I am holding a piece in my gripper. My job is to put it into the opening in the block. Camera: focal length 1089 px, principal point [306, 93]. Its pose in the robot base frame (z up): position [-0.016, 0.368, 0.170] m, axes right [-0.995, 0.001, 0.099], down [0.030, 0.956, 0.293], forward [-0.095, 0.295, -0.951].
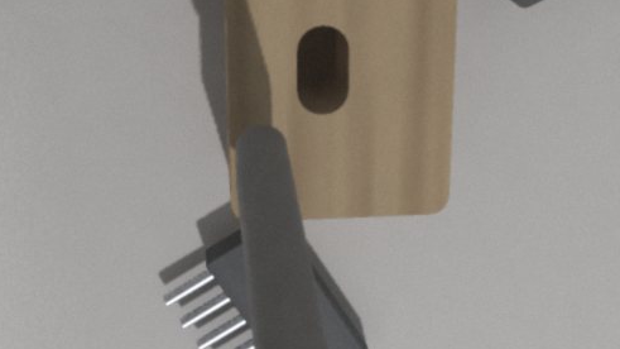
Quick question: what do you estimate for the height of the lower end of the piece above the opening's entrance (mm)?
7.2 mm
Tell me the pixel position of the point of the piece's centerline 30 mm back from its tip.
[280, 289]
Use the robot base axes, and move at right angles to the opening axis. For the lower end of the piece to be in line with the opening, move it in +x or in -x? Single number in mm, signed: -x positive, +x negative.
9.7
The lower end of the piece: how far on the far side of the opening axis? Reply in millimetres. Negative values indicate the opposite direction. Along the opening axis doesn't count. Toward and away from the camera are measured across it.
9.0
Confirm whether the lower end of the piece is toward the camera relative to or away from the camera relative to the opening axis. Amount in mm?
Away, 9.0 mm
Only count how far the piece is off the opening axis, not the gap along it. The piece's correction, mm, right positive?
12.3 mm
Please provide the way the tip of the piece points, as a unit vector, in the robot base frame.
[0.01, -0.14, -0.99]
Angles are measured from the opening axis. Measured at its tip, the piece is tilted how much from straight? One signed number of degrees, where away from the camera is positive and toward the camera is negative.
-8°
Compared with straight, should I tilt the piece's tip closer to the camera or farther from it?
Farther from the camera.
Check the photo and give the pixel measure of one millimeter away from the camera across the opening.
6.5
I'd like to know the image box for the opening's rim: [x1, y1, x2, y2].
[296, 25, 349, 114]
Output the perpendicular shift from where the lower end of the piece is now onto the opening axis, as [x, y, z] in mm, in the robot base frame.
[-9.7, -11.8, 0.0]
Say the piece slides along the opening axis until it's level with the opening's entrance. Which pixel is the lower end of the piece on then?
[258, 148]
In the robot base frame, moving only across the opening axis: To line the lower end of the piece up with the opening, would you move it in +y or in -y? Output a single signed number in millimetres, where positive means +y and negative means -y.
-11.8
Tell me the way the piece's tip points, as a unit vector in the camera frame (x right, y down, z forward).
[-0.11, -0.43, 0.90]
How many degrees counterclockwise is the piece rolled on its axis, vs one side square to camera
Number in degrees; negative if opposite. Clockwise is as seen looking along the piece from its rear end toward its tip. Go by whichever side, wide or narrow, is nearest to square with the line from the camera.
-8
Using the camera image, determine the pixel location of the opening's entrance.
[323, 70]
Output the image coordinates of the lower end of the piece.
[261, 165]
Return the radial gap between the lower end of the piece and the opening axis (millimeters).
15.2 mm
